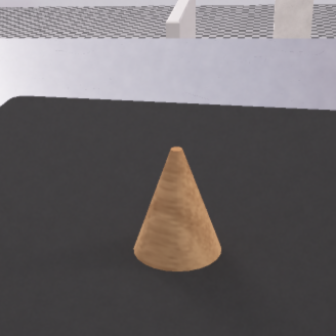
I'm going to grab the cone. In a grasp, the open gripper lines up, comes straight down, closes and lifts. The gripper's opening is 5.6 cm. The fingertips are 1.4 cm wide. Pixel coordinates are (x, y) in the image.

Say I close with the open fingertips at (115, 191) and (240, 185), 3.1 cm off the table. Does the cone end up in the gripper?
Yes.
